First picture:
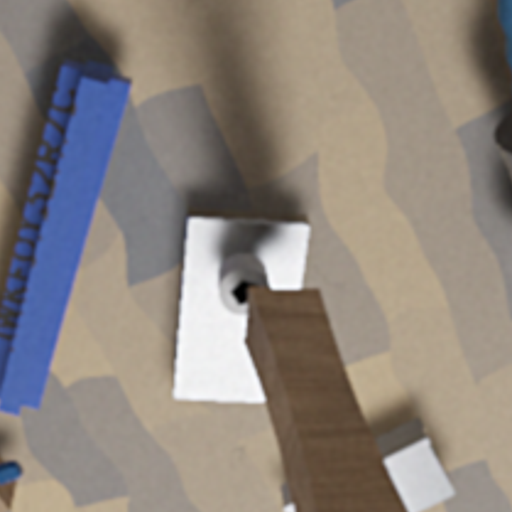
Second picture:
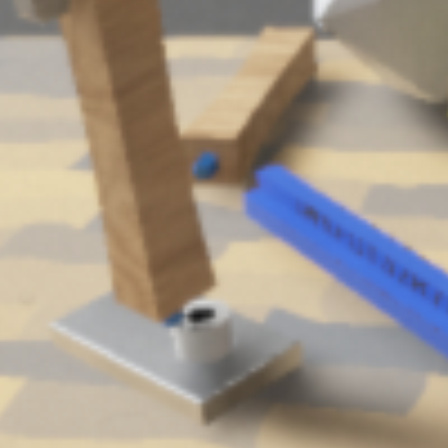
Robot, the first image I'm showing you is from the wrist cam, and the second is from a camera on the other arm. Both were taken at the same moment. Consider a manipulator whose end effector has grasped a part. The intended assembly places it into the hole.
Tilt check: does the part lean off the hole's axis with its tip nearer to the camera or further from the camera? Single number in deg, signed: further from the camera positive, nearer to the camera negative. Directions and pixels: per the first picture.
-1.0
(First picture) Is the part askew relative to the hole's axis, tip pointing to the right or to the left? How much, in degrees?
left, 3.5°
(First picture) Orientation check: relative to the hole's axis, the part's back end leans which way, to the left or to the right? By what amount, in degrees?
right, 3.5°
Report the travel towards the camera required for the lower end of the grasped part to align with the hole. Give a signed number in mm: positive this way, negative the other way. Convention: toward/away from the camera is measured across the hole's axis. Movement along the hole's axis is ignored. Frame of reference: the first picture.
2
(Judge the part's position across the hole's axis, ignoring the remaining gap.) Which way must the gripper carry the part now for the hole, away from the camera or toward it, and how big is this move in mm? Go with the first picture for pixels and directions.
Toward the camera, 2 mm.
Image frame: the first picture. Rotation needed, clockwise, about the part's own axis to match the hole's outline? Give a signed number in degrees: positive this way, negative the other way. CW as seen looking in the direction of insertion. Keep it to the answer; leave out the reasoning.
0.1
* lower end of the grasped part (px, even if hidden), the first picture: (275, 300)
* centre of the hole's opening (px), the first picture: (245, 293)
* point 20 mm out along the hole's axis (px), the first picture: (253, 345)
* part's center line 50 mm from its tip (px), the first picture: (329, 459)
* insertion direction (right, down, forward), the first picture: [0.01, -0.45, 0.89]
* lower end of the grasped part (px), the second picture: (172, 321)
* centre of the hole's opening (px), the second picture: (200, 314)
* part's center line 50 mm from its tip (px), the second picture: (121, 74)
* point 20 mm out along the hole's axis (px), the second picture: (187, 219)
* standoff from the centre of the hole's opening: 1 mm
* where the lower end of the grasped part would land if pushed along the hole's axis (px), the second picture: (173, 328)
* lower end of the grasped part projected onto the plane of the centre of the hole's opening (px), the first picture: (274, 297)
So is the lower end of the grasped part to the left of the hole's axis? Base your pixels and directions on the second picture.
yes
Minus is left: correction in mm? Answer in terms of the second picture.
5 mm
